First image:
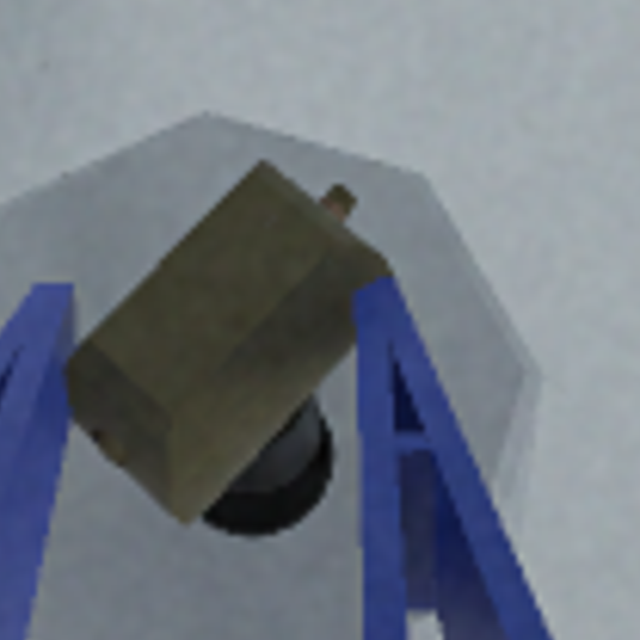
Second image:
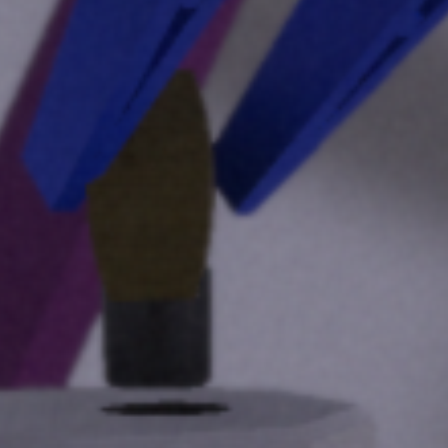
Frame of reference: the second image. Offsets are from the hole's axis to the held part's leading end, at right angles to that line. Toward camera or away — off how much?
1 mm away from the camera.

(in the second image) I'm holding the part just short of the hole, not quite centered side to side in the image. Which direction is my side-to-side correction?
Rightward.

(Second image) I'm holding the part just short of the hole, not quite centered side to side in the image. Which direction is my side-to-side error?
Leftward.

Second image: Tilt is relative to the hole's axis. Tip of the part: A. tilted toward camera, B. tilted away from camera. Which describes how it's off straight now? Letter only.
B
